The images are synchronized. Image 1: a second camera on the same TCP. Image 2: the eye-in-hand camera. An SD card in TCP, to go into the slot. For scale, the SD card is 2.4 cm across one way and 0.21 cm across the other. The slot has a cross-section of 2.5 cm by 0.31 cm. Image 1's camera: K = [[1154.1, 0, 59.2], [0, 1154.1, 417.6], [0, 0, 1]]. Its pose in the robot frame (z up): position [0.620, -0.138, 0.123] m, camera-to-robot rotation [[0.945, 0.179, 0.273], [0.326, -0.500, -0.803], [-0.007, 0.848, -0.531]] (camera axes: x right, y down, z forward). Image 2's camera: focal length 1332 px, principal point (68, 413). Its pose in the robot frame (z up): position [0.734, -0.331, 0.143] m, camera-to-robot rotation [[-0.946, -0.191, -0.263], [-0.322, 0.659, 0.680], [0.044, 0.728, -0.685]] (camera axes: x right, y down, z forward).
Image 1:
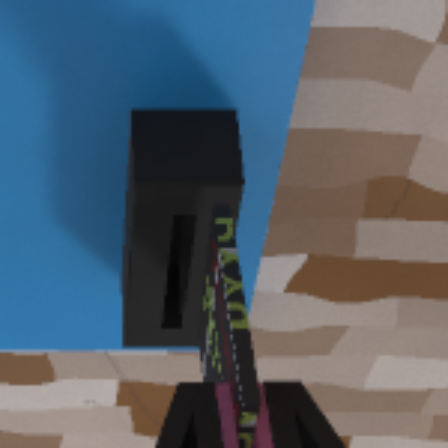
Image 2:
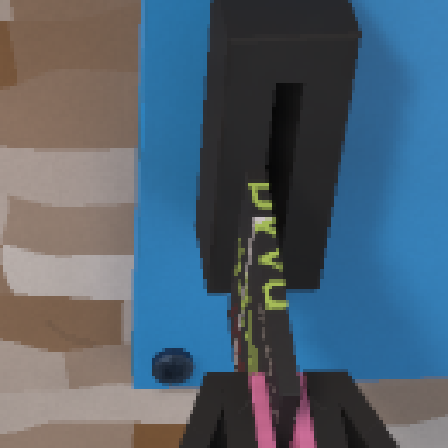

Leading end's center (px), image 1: (212, 271)
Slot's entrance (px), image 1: (178, 274)
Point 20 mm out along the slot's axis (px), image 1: (185, 393)
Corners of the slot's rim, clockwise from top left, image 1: (173, 214), (197, 214), (182, 328), (161, 328)
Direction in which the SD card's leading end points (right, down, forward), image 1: [-0.02, -0.79, 0.61]
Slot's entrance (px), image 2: (278, 177)
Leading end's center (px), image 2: (245, 244)
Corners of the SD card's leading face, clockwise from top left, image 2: (246, 165), (265, 165), (244, 313), (227, 313)
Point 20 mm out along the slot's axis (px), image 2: (307, 292)
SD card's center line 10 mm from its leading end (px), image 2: (254, 308)
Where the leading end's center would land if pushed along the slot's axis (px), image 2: (240, 220)
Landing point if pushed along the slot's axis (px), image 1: (210, 246)
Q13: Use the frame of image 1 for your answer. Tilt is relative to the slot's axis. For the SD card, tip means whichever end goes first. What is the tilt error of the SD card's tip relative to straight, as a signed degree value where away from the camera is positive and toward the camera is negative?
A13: +5°
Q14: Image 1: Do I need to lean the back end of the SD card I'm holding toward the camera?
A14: No.
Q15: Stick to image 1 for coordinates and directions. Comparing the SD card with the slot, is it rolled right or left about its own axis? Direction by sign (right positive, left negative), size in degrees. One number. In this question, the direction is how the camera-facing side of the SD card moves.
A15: 0
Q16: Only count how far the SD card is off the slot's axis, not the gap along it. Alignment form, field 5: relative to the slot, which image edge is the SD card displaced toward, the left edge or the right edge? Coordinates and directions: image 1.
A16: Right edge
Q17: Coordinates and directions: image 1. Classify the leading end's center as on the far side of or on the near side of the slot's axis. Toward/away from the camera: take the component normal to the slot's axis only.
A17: Near side
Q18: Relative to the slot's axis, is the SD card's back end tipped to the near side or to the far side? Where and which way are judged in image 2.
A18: Far side
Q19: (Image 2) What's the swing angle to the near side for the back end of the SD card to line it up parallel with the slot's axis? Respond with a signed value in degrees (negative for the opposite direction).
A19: 5
